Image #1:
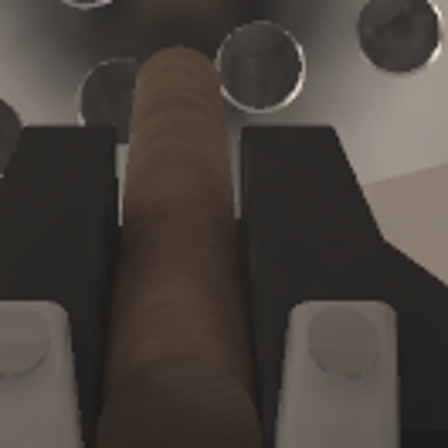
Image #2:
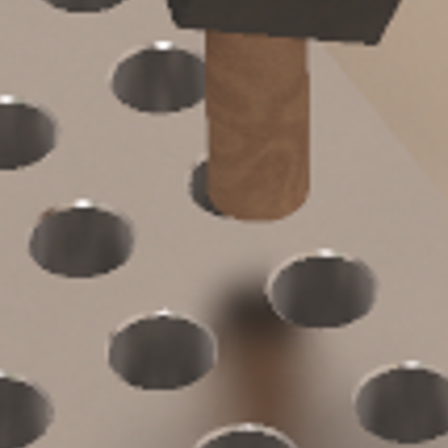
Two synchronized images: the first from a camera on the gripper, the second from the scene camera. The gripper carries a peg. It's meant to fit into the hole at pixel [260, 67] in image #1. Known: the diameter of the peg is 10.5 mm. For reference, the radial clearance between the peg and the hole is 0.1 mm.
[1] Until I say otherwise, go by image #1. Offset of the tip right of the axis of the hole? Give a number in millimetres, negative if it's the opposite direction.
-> -10

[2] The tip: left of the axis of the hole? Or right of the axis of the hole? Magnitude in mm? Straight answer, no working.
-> 10 mm left

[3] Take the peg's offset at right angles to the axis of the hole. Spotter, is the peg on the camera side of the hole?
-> Yes

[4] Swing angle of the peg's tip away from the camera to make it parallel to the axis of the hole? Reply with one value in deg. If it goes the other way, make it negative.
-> 0
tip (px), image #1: (178, 91)
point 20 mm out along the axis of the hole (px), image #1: (275, 137)
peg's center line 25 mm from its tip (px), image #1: (178, 197)
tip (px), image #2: (258, 187)
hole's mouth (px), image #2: (240, 180)
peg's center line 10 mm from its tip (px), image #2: (257, 114)
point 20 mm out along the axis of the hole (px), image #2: (238, 36)
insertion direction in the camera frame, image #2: [-0.01, 0.86, 0.51]
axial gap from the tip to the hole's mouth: 8 mm
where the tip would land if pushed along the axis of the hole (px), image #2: (259, 248)
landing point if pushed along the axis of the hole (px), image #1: (178, 64)
